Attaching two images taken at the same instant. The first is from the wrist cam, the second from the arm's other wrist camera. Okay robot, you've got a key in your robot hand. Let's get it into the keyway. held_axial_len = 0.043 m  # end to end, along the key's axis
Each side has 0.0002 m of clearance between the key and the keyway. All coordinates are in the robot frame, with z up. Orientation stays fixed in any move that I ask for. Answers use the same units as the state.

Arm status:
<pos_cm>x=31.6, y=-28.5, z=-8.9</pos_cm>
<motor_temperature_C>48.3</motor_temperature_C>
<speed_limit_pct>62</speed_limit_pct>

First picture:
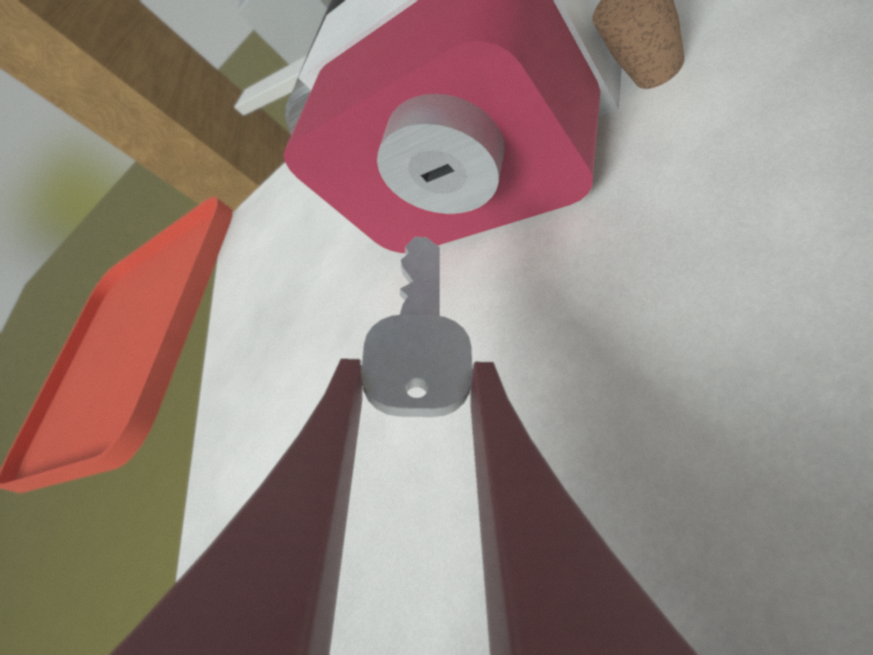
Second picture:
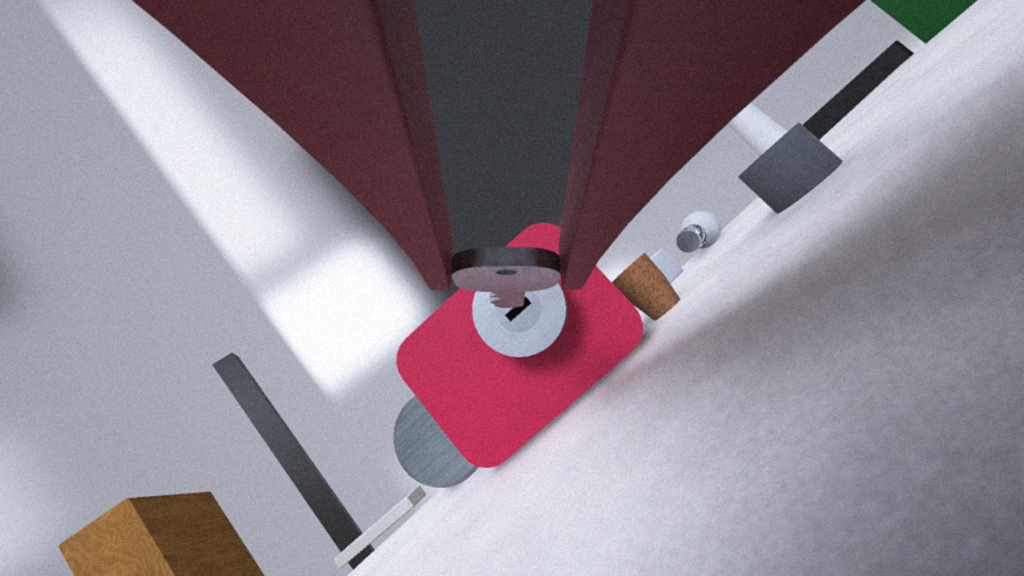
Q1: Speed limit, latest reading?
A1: 62%
